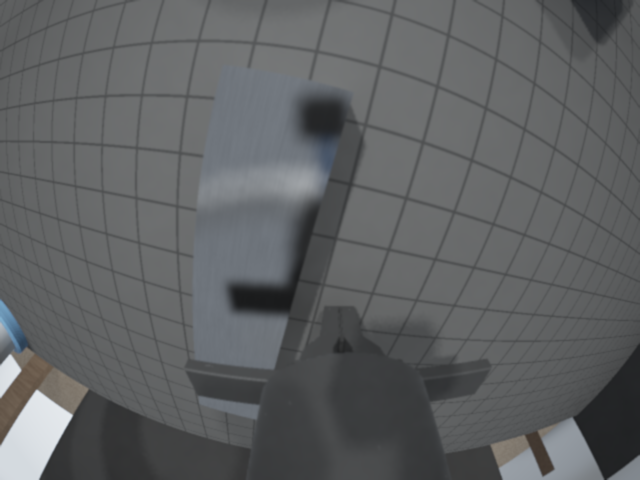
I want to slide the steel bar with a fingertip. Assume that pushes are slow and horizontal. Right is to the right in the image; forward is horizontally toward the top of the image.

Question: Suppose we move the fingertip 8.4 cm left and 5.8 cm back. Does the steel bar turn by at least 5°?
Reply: Yes

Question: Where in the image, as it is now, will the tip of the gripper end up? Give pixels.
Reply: (210, 374)

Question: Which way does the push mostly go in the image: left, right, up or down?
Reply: left

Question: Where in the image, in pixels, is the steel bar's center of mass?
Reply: (242, 303)
